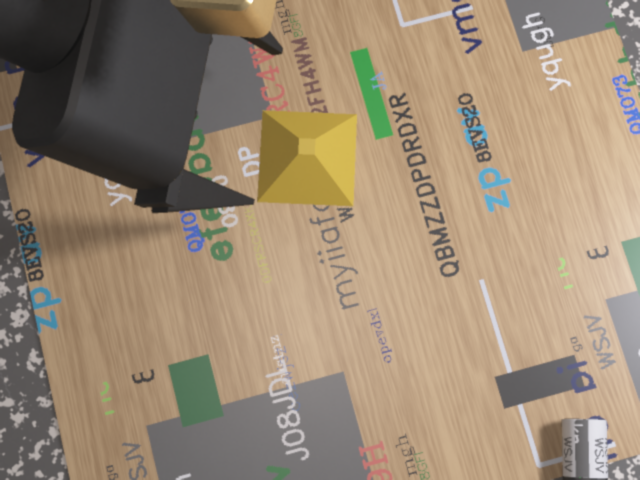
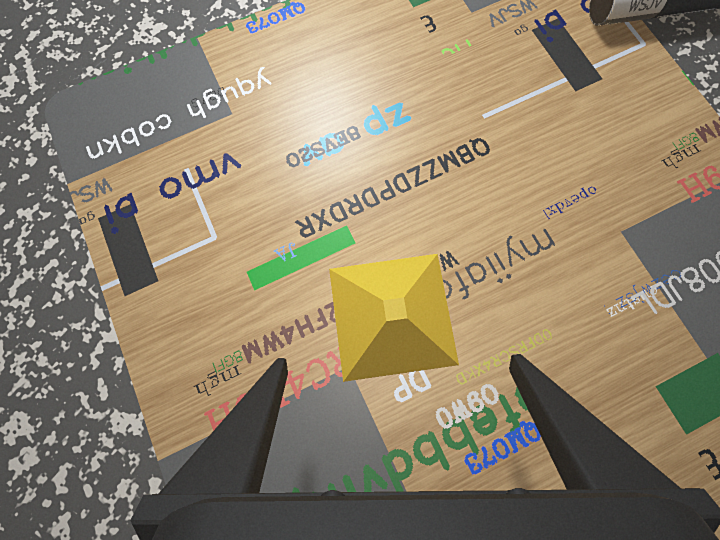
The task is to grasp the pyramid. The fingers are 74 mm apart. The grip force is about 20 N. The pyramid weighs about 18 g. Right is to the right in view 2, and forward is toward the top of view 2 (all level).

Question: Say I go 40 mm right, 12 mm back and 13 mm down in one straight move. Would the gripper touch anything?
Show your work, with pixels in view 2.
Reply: Path of the gripper's tip: (398, 363) to (507, 397)
Height above the table: 39 mm to 26 mm
Nothing is in the way.
Answer: No
